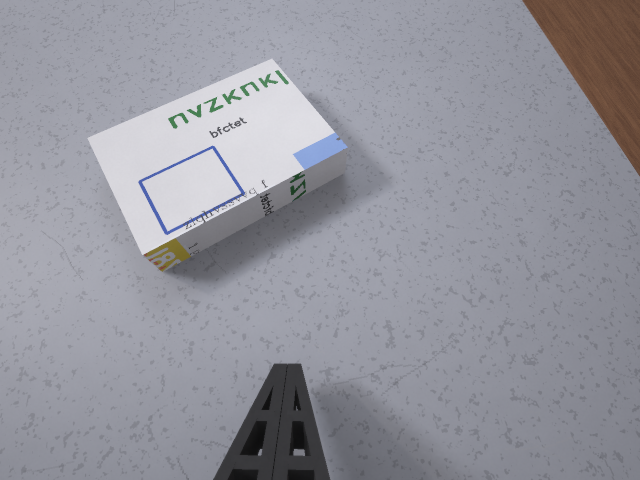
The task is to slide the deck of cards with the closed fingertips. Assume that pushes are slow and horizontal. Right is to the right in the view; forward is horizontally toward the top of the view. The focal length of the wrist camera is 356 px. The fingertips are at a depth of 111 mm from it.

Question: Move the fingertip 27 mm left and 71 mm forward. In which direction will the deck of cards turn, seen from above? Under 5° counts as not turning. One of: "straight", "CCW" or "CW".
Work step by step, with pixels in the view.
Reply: The push goes from [287, 370] to [227, 179].
In the view, it goes mostly up.
The center of mass is at [221, 156]. Projected to the push's height, it's at [219, 151].
The push's line passes through the center of mass.
Pushing up, through the center of mass, slides it with almost no turn.
Answer: straight

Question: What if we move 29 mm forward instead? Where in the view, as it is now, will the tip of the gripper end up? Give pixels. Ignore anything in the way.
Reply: [291, 280]

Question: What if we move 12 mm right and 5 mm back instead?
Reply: [325, 386]

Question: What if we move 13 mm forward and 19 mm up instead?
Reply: [284, 313]
